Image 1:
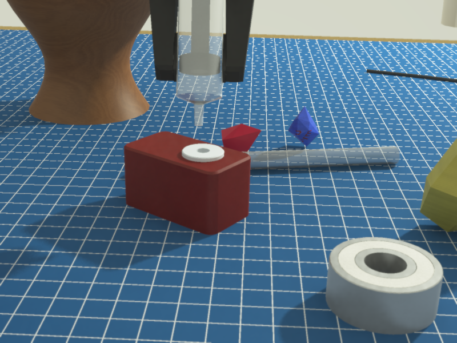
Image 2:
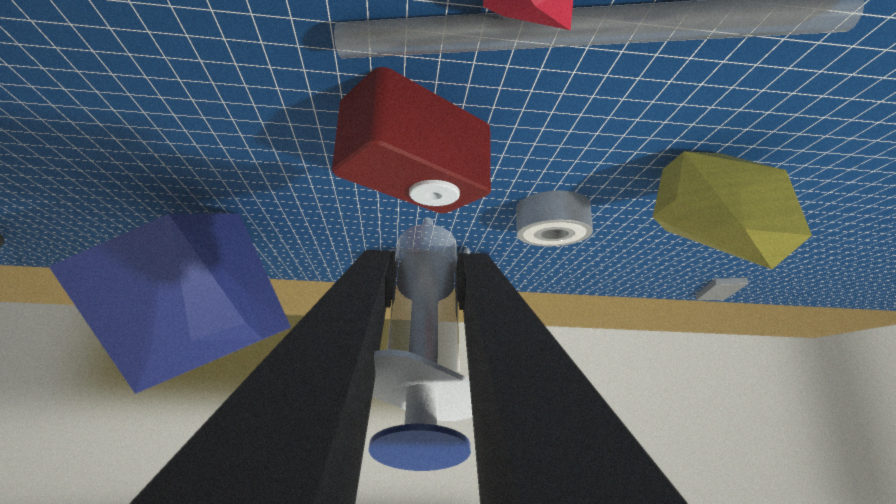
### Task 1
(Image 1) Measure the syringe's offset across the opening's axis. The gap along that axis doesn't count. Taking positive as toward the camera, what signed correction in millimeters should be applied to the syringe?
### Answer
+2 mm
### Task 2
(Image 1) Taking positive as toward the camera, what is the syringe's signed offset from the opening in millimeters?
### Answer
-2 mm
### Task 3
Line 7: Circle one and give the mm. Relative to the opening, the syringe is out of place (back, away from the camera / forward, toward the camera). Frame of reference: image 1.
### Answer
Back, away from the camera, 2 mm
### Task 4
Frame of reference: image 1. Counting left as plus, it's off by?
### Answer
2 mm
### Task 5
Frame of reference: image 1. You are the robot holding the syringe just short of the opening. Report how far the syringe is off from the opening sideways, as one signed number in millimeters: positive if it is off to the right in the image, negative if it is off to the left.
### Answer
-2 mm
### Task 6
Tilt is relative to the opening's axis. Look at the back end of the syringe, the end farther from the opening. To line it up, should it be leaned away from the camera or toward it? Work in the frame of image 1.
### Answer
Toward it
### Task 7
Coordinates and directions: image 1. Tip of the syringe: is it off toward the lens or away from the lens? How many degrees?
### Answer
Toward the lens, 26°
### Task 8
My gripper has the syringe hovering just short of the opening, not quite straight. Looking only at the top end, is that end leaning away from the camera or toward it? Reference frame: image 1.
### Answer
Away from the camera.
